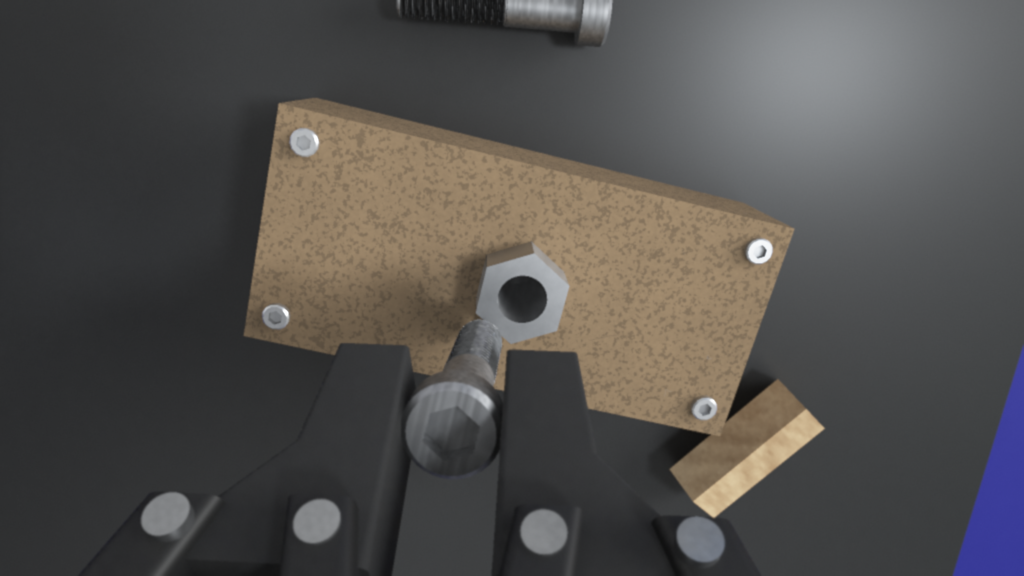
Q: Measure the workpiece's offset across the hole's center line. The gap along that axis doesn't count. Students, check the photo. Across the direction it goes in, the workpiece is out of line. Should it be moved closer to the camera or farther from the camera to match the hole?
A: Closer
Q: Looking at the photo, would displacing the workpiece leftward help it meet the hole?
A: No
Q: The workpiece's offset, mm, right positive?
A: -7.9 mm
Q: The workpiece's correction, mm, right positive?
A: 7.9 mm
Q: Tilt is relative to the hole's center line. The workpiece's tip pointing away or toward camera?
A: away
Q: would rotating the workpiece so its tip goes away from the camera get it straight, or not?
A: no
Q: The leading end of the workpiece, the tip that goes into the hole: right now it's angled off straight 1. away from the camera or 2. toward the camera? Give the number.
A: 1
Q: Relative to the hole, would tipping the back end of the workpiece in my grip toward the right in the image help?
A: Yes
